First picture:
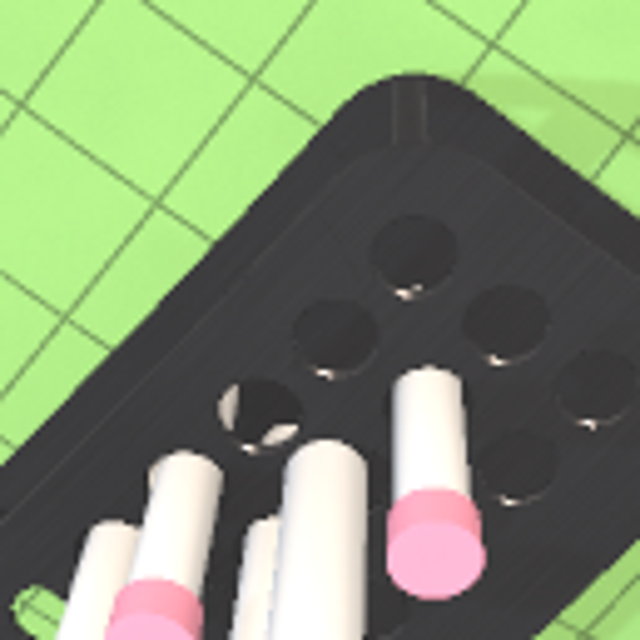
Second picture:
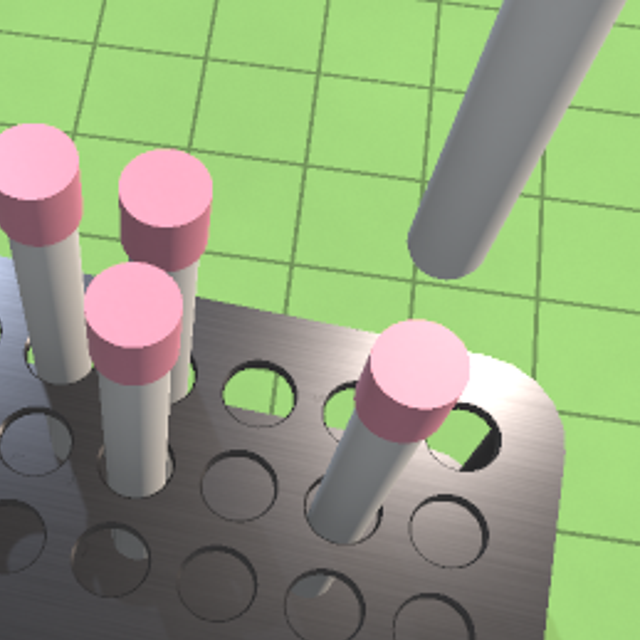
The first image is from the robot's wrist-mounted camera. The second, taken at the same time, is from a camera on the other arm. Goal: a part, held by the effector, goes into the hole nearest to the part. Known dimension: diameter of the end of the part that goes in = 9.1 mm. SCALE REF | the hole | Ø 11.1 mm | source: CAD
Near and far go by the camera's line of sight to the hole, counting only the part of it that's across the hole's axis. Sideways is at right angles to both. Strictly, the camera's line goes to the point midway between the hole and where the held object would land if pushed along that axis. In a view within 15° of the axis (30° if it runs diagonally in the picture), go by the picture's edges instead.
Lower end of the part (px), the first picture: (326, 471)
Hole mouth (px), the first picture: (336, 338)
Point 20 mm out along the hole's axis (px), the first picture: (331, 404)
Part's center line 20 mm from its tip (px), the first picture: (320, 560)
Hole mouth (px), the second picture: (360, 414)
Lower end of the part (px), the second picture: (444, 249)
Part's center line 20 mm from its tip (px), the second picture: (509, 113)
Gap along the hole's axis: 39.4 mm
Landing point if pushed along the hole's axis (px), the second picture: (366, 412)
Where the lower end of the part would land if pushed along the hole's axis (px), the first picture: (337, 332)
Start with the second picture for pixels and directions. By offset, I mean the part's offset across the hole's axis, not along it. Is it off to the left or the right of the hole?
right
